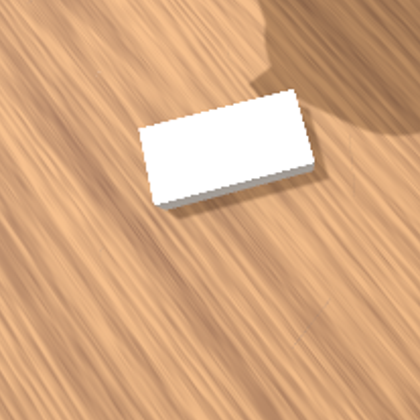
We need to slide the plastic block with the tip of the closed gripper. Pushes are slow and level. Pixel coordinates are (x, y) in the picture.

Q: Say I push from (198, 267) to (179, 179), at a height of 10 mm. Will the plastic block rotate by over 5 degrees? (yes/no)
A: yes

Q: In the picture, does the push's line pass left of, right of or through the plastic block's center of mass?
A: Left of it
